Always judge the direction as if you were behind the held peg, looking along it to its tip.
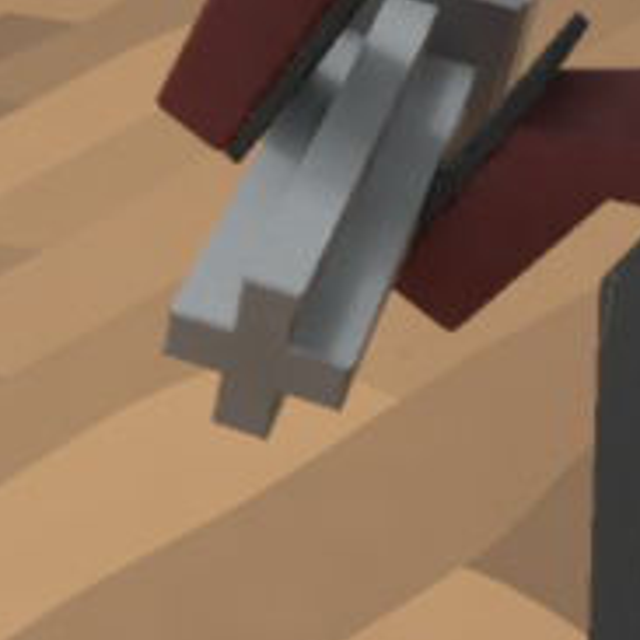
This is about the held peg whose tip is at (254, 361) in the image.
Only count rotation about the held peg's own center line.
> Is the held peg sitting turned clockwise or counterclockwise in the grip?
clockwise
